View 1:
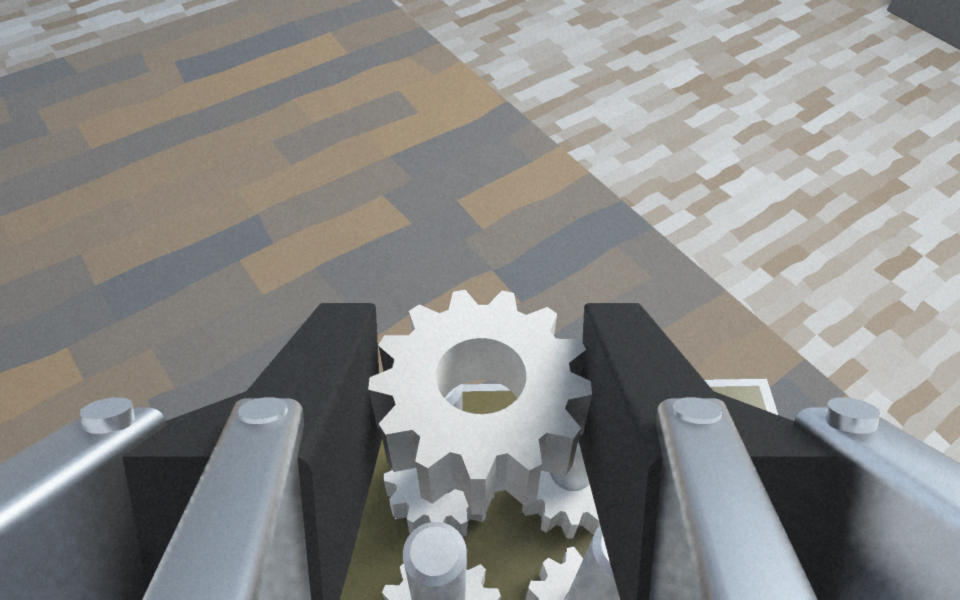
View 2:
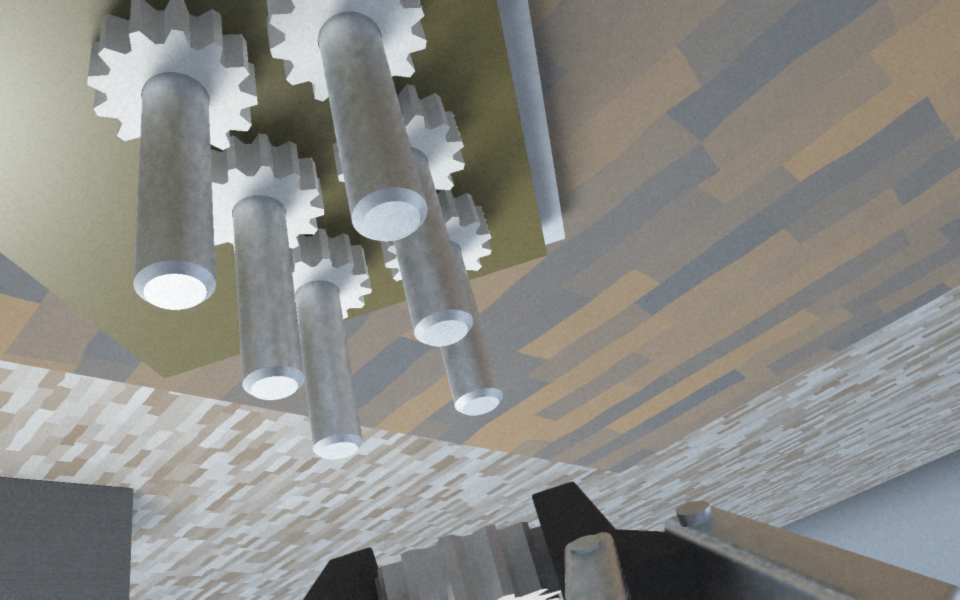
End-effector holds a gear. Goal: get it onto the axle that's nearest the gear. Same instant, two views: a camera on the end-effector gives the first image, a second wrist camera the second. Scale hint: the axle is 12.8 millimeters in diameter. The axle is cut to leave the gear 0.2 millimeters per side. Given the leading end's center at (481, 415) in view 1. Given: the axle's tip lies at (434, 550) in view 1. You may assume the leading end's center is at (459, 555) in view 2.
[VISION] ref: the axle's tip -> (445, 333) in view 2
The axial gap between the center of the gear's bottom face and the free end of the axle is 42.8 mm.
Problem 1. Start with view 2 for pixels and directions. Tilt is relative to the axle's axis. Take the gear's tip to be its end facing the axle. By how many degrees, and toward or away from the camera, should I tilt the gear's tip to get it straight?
2 degrees, away from the camera.
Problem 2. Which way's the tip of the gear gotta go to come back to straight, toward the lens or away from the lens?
Away
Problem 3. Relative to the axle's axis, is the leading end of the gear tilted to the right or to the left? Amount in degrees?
Left, 2°
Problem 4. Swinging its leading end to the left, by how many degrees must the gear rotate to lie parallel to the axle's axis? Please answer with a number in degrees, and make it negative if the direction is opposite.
-2
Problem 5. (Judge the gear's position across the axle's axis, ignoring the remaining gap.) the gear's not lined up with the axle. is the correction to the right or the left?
to the right
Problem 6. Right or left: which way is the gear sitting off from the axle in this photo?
left
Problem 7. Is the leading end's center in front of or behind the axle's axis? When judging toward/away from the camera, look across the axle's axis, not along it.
Behind
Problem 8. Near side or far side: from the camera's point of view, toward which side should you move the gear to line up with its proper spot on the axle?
Near side
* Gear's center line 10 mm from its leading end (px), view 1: (481, 380)
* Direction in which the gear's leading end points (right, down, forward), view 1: [0.00, 0.63, 0.77]
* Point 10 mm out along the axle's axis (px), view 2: (455, 374)
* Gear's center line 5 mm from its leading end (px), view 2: (466, 583)
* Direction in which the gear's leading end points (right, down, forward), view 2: [-0.27, -0.81, 0.52]
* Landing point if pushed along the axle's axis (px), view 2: (416, 361)
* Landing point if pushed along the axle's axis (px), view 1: (476, 513)
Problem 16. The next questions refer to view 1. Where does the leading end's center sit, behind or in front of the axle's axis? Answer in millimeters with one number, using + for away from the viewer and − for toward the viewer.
7.4
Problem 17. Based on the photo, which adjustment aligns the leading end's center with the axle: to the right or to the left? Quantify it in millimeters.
Left, 8.5 mm
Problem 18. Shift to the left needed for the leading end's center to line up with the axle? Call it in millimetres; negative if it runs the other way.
8.5
